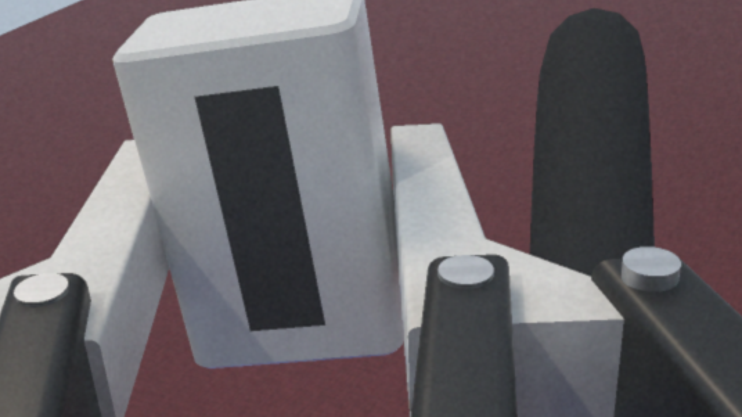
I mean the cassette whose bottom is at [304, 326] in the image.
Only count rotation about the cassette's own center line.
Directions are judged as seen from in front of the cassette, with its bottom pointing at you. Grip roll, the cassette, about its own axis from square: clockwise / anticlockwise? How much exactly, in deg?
Anticlockwise, 5°
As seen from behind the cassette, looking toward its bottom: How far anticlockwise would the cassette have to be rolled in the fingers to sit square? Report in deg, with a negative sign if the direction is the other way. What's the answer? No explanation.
+5
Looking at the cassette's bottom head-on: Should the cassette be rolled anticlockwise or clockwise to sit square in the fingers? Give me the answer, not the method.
Clockwise
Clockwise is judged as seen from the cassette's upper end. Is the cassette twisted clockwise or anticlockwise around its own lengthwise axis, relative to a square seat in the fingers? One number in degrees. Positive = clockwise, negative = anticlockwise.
+5
